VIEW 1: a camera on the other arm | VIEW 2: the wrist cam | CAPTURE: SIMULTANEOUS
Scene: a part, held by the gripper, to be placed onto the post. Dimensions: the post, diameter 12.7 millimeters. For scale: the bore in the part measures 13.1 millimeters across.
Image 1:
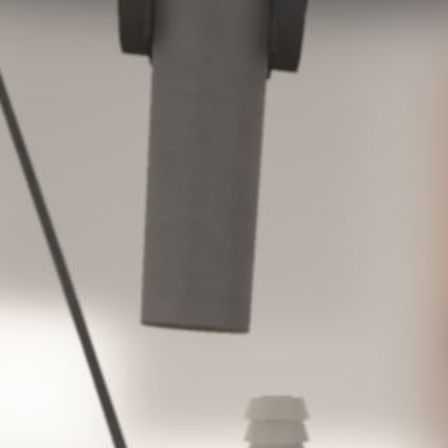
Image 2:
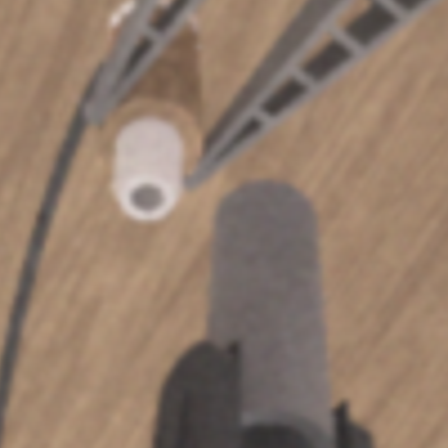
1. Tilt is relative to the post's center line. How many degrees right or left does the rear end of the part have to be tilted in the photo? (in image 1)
4° left.
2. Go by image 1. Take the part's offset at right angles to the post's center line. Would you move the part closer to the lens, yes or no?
No
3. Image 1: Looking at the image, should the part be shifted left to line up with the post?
No
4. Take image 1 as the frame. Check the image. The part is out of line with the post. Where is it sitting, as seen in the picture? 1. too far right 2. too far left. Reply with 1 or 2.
2
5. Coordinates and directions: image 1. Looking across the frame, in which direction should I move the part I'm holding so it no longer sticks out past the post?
To the right.
